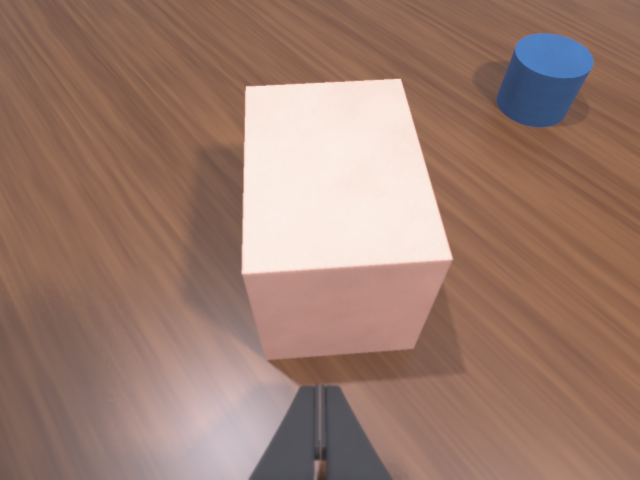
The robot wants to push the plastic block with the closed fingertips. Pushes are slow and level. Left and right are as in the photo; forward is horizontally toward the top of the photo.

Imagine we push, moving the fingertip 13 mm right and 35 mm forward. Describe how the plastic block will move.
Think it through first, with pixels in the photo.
The push goes from [319, 391] to [358, 284].
In the photo, it goes mostly up.
The center of mass is at [332, 221].
The push's line passes right of the center of mass.
Pushing up, right of the center of mass, turns it counterclockwise.
Answer: It slides, and turns counterclockwise by about 5° (seen from above).

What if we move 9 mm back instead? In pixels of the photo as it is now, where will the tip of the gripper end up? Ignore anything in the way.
[319, 424]

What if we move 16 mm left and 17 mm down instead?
[267, 407]
